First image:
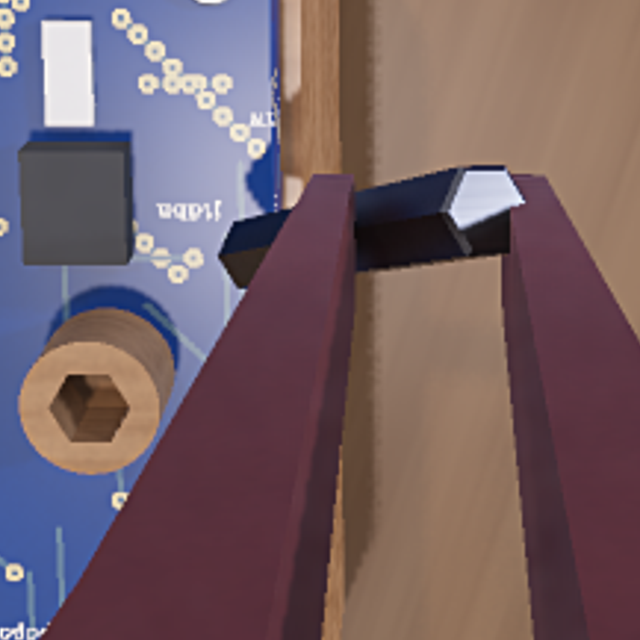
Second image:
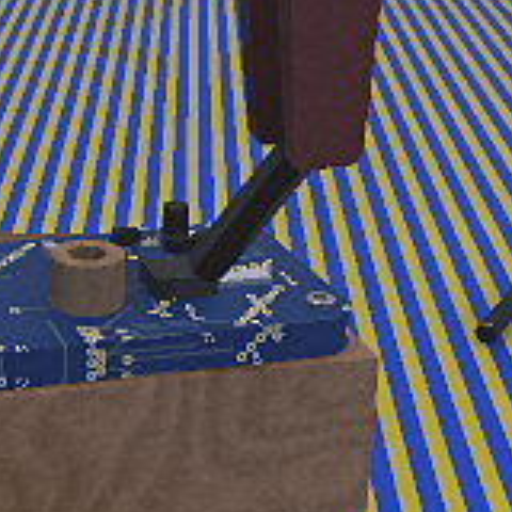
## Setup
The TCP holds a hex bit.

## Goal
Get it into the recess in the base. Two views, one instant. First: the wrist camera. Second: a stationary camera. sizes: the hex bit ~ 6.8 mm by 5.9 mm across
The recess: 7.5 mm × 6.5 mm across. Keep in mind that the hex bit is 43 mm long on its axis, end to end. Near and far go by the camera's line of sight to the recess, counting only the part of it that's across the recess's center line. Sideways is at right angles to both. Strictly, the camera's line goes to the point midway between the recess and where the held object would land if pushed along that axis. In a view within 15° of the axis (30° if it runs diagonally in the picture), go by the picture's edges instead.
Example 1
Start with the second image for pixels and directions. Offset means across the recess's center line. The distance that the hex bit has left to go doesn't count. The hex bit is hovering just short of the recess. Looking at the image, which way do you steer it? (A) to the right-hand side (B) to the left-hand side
B
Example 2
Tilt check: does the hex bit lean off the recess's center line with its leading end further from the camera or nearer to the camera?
Further
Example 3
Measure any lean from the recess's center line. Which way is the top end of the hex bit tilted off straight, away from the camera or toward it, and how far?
Toward the camera, 21 degrees
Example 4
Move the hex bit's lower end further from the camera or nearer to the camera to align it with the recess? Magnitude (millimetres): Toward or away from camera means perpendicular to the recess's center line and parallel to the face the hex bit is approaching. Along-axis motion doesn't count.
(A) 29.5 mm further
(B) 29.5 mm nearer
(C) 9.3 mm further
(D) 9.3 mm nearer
C
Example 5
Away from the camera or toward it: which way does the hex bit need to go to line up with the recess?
away
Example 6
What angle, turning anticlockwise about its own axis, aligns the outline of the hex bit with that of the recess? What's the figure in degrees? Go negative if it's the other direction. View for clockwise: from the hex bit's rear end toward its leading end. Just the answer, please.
0
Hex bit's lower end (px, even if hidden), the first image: (251, 254)
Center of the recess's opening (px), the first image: (89, 408)
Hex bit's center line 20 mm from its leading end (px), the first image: (344, 236)
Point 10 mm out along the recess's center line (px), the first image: (65, 453)
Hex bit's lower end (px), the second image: (203, 269)
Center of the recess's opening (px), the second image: (87, 253)
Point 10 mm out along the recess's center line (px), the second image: (88, 199)
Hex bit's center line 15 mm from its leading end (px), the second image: (251, 209)
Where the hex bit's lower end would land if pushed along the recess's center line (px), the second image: (202, 278)
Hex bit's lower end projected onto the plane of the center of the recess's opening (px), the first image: (253, 248)
